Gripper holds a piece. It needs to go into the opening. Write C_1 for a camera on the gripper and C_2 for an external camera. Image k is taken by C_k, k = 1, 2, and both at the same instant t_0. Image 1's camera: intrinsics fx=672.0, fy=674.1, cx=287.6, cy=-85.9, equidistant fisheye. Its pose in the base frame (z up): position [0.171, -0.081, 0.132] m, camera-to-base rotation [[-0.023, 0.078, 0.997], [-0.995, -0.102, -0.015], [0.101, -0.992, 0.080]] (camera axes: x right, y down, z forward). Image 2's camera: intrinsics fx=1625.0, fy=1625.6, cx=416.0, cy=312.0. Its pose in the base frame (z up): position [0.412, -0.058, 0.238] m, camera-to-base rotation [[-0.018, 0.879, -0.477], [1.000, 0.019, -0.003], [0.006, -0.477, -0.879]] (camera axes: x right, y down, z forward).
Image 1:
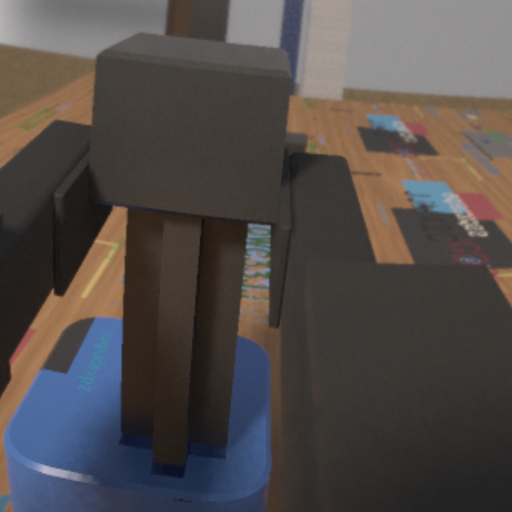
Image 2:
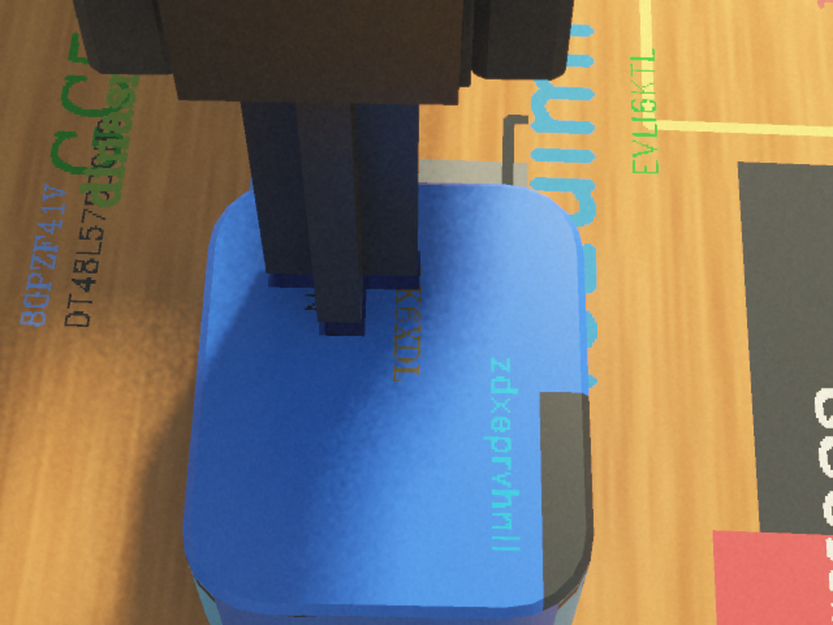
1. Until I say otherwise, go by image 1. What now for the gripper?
It's lined up and straight, so push it straight in.
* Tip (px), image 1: (175, 431)
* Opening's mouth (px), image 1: (173, 443)
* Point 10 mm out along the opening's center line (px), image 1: (175, 410)
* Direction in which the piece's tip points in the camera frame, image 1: [-0.10, 0.99, -0.08]
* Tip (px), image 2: (342, 256)
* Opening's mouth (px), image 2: (344, 268)
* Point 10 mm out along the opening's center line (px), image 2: (342, 234)
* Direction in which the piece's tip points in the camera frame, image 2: [-0.01, 0.48, 0.88]
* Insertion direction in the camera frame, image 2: [-0.01, 0.48, 0.88]
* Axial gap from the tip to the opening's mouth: 3.6 mm
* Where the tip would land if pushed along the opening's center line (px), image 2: (343, 268)
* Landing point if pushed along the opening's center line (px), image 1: (174, 443)
